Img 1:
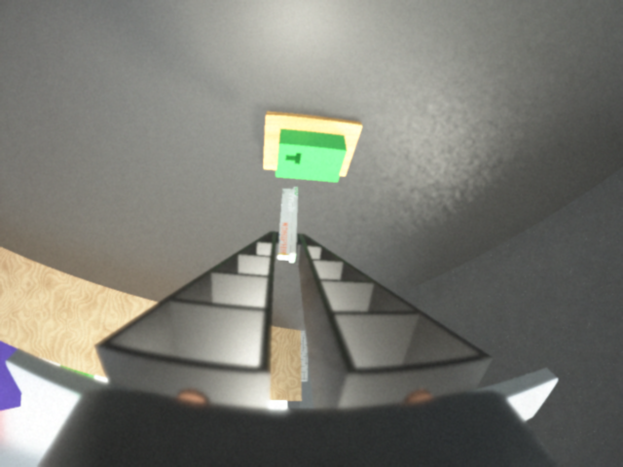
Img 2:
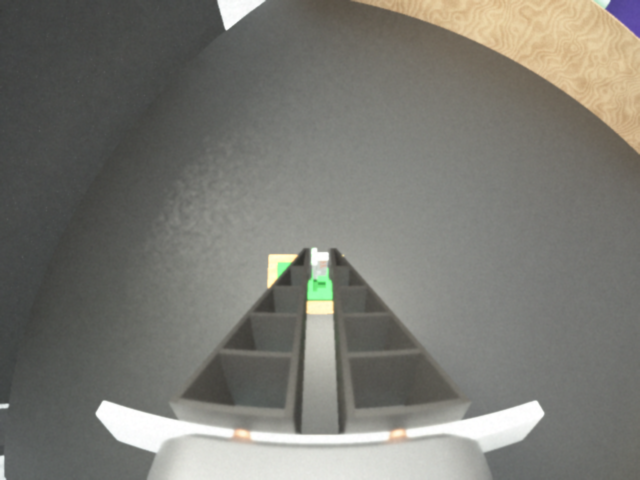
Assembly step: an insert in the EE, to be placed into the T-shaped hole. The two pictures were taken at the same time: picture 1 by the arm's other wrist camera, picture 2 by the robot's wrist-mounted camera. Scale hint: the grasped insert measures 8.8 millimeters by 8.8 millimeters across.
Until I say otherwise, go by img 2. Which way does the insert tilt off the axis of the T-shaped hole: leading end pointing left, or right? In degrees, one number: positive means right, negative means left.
-1
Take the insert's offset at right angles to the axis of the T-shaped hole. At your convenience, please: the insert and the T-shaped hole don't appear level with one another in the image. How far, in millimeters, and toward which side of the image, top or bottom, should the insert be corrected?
Toward the bottom, 4.0 mm
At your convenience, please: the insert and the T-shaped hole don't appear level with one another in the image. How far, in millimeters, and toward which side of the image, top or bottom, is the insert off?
Toward the top, 4.0 mm
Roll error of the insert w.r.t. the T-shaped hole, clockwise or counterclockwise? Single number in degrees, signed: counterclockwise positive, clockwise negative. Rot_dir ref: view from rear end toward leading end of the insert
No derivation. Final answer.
0
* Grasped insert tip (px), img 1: (290, 190)
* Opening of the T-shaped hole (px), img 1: (293, 158)
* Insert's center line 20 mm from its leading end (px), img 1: (288, 217)
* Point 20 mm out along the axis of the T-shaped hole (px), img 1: (292, 179)
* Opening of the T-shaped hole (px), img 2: (319, 284)
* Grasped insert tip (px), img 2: (320, 273)
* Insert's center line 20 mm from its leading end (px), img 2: (320, 267)
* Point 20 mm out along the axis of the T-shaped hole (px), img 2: (318, 280)
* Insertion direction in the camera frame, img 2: [0.02, 0.31, 0.95]
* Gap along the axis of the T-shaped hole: 25.5 mm
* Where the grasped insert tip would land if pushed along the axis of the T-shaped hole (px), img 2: (320, 279)
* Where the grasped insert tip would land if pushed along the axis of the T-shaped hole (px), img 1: (291, 162)
